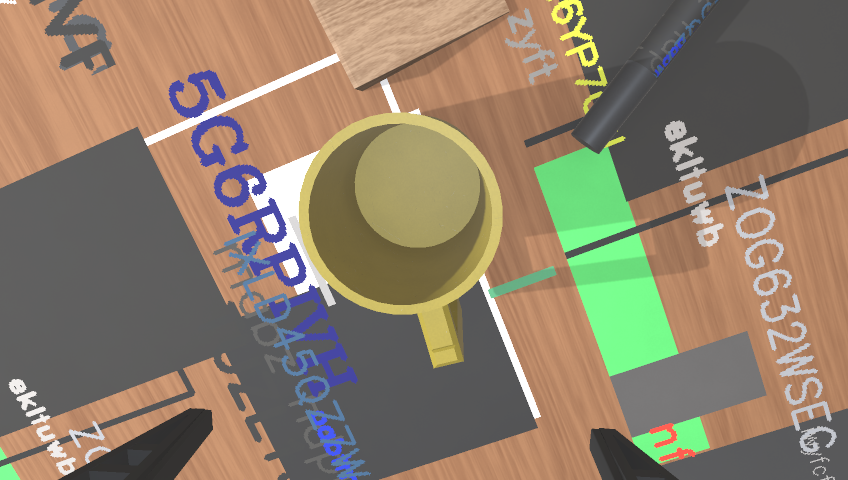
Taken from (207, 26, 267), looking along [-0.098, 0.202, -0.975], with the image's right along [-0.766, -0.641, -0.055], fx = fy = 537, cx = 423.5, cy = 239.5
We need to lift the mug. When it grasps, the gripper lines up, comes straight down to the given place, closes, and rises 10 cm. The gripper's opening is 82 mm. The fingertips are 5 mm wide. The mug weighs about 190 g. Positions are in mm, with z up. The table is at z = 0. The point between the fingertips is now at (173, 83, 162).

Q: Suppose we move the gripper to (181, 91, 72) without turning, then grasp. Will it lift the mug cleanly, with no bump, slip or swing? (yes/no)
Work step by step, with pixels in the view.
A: Open fingertips: (289, 294) and (502, 302)
Their height above the table: 72 mm
Way in: clear.
The fingers overlap it by 18 mm from their tips.
Width at the pads: 17 mm
Once gripped, the pads press on it head-on.
Weight: about 190 g
Center of mass: (415, 211), 28 mm horizontally from the middle of where it's gripped
The pads can hold that.
Answer: yes

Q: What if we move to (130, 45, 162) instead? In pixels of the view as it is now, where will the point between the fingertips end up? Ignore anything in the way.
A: (672, 428)
